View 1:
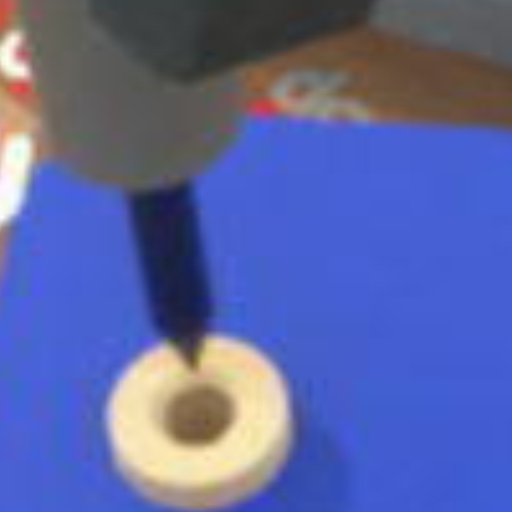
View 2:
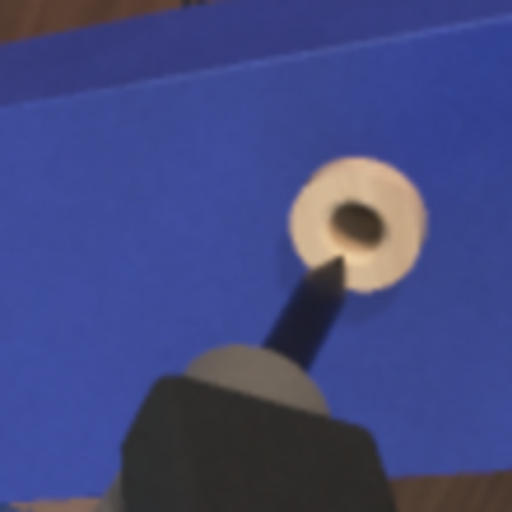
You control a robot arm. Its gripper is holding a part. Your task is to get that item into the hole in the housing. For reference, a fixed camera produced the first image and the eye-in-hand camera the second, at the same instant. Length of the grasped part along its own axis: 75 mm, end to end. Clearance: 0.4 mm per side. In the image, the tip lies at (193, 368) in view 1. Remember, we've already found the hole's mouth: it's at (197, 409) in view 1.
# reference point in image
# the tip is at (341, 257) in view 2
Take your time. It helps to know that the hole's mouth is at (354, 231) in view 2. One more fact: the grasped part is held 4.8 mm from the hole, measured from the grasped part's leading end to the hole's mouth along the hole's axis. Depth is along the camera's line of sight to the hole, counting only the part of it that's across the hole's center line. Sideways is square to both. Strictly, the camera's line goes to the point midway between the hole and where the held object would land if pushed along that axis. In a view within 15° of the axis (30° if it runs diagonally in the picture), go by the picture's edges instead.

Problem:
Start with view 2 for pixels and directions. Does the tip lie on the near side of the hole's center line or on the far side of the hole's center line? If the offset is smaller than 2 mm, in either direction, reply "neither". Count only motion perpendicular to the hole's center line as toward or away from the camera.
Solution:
neither

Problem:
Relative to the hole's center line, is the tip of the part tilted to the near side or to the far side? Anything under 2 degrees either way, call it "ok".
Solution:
ok
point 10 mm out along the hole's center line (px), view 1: (180, 321)
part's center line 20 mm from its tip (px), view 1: (156, 180)
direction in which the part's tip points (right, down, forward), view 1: [0.02, 0.64, 0.77]
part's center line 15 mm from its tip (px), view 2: (295, 340)
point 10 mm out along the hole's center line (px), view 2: (325, 282)
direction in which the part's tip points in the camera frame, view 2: [0.38, -0.37, 0.85]
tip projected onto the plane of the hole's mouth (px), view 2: (354, 234)
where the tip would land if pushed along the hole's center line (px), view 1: (201, 409)
